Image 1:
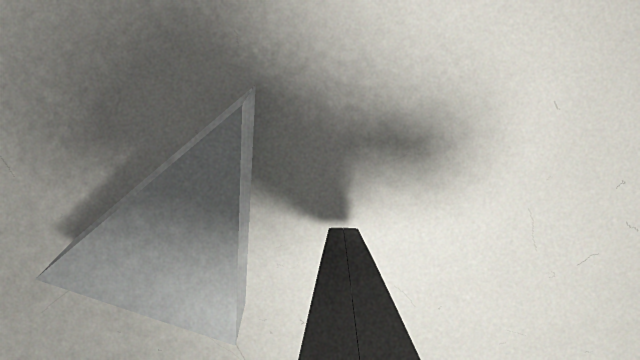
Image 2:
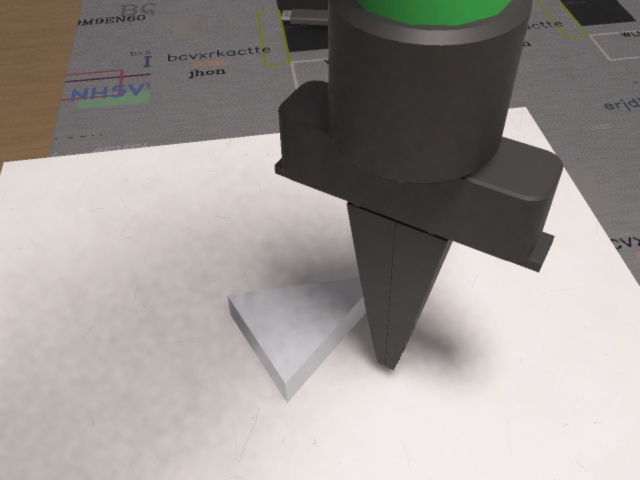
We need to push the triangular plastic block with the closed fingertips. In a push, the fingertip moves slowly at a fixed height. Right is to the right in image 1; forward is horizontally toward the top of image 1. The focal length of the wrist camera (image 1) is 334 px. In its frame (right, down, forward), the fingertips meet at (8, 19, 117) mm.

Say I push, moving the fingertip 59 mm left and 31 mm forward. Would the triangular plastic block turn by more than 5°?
Yes
